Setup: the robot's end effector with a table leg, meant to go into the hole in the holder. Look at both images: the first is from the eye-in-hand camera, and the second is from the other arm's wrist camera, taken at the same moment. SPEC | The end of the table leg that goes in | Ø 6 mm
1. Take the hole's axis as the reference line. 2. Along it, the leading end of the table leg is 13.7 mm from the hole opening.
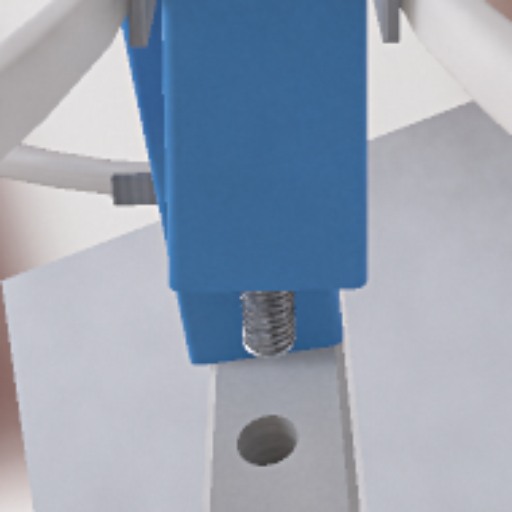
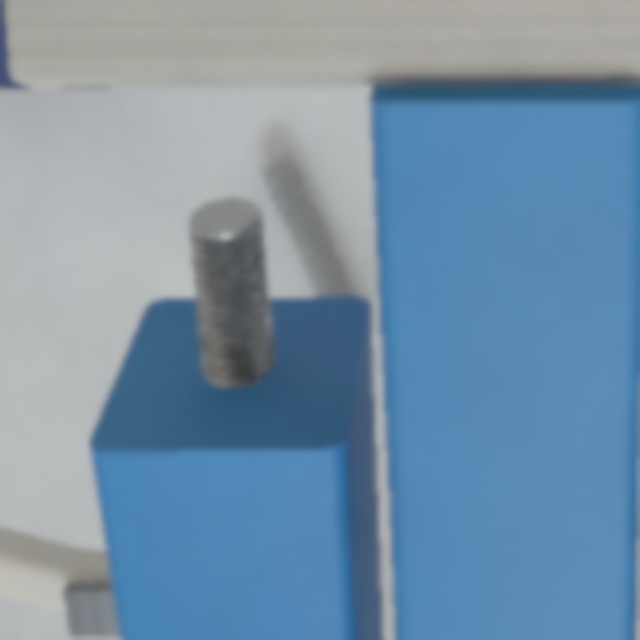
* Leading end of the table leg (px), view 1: (268, 340)
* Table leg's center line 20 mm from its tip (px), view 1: (266, 186)
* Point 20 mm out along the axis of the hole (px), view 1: (238, 298)
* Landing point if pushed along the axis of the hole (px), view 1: (287, 436)
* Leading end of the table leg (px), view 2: (225, 215)

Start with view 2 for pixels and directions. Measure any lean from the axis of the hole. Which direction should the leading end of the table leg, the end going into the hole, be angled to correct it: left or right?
right

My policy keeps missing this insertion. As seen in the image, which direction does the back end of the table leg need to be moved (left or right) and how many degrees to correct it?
Left, 2 degrees
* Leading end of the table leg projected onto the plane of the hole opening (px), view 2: (216, 51)
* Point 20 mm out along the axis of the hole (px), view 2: (221, 302)

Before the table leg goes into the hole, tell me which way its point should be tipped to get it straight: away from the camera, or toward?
Away

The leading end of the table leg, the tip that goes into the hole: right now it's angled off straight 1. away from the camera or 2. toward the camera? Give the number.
2
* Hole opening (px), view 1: (267, 439)

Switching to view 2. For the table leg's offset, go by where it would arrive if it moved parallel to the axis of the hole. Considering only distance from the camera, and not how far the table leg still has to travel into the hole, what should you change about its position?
Move it closer to the camera
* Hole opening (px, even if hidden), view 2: (209, 60)
